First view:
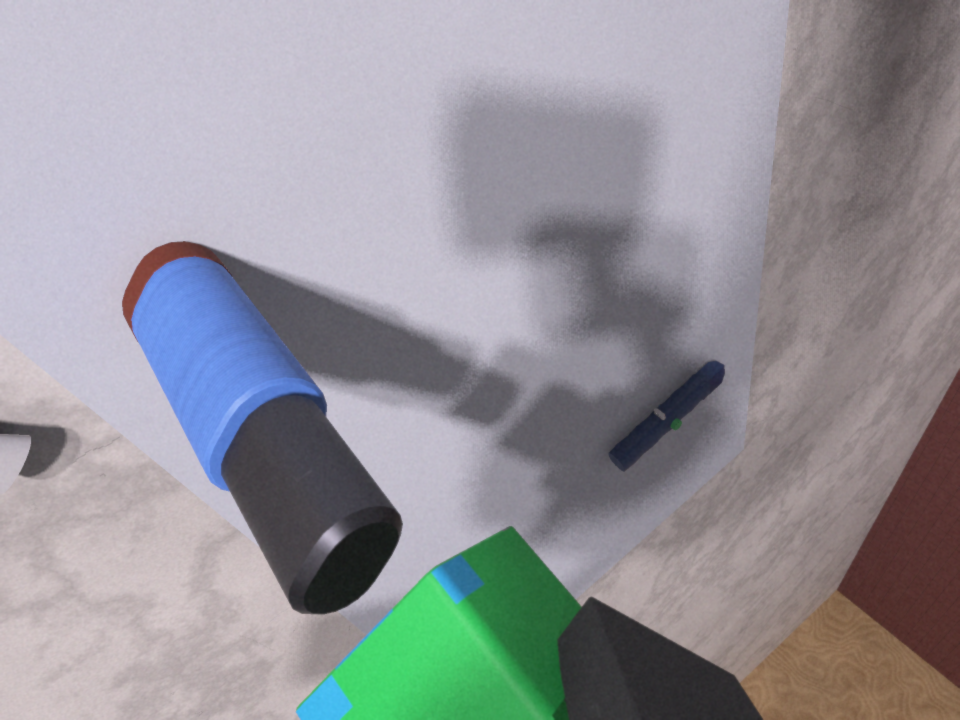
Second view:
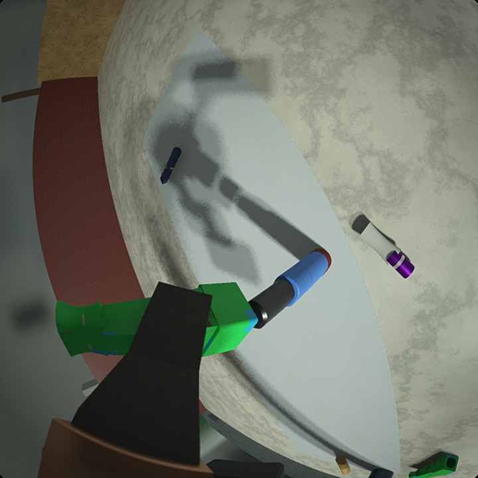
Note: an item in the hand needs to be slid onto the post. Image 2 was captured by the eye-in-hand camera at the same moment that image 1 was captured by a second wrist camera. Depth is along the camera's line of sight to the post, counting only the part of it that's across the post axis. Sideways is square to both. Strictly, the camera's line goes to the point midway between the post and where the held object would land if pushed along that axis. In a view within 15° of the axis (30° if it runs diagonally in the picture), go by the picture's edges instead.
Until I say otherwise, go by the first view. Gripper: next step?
Swing the item's back end 3 deg left and 20 deg toward the camera, pivoting on its leading end. Shift the item 3 mm left and 4 mm toward the camera. Then guide it straight on.
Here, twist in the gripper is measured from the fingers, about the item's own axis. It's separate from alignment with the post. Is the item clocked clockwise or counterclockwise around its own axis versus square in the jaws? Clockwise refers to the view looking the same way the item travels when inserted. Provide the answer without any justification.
Counterclockwise
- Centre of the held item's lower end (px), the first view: (410, 611)
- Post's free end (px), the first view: (352, 569)
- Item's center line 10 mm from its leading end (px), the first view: (462, 680)
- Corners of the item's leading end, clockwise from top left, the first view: (432, 566), (515, 522), (394, 642), (288, 714)
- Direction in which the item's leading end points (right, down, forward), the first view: [-0.64, -0.69, 0.32]
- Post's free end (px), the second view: (252, 316)
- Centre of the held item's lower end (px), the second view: (234, 317)
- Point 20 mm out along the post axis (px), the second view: (221, 339)
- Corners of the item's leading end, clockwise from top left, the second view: (235, 280), (259, 320), (234, 350), (216, 314)
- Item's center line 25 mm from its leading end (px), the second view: (184, 325)
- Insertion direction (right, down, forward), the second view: [0.69, -0.27, 0.67]
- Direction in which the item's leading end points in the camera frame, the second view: [0.81, 0.05, 0.58]
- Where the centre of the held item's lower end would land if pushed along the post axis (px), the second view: (245, 309)
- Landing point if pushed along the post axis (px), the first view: (381, 568)
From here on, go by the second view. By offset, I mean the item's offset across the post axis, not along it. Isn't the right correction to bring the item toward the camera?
Yes
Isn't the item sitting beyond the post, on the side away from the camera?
Yes
